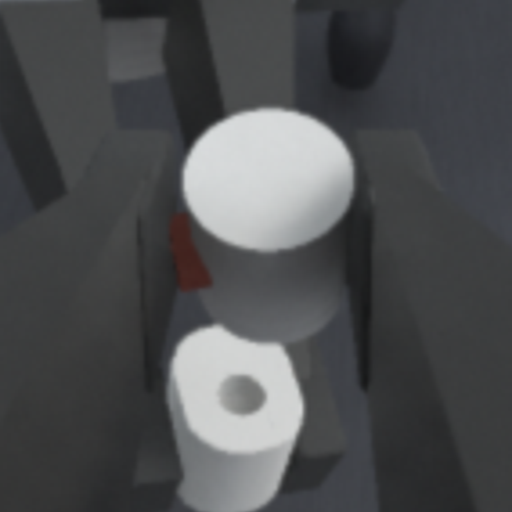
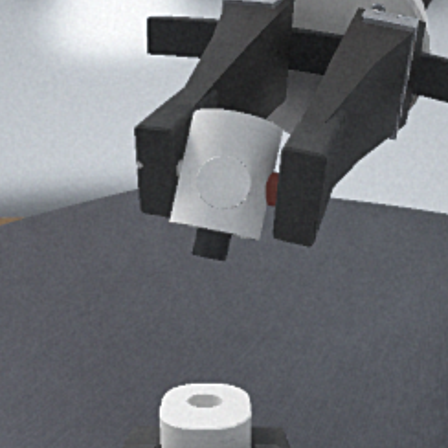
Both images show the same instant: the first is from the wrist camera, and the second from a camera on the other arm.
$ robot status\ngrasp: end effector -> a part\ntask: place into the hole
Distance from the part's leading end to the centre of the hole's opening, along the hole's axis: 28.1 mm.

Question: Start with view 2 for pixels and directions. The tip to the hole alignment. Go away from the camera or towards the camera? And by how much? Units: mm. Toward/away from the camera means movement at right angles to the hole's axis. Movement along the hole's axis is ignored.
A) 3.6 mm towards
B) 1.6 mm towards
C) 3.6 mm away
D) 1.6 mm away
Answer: A
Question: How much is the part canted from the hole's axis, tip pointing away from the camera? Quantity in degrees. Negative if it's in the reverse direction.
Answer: -7
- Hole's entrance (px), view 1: (241, 394)
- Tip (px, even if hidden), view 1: (272, 300)
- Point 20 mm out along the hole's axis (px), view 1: (261, 314)
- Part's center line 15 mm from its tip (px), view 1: (270, 238)
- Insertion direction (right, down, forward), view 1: [-0.16, 0.79, 0.60]
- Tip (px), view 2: (208, 258)
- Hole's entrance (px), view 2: (205, 400)
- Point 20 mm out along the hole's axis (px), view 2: (204, 303)
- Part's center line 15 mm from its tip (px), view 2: (225, 182)
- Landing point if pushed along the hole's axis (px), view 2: (209, 393)
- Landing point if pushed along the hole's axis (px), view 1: (241, 415)
